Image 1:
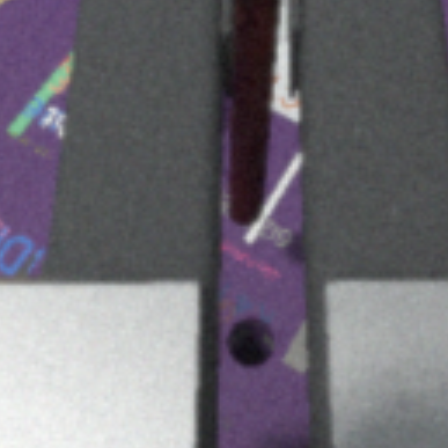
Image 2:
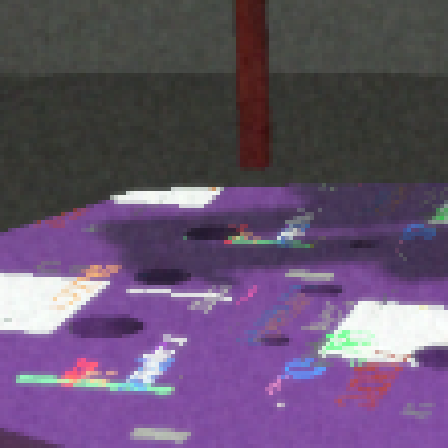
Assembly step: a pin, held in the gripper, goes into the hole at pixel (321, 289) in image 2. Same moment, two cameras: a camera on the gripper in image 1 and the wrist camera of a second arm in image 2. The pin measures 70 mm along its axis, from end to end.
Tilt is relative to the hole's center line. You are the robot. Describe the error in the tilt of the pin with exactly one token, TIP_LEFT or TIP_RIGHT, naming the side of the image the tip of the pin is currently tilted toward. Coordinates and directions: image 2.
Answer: TIP_RIGHT
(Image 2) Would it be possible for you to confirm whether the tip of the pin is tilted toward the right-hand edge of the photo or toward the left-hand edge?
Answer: It is tilted toward the right-hand edge.
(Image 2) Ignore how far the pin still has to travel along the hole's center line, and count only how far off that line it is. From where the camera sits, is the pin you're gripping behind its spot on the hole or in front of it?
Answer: In front
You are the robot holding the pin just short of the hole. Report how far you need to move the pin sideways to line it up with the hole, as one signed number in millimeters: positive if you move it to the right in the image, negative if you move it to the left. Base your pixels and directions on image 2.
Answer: +10 mm
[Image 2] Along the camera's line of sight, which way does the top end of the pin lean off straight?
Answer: Away from the camera
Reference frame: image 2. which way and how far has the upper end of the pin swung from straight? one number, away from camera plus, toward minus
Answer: +2°
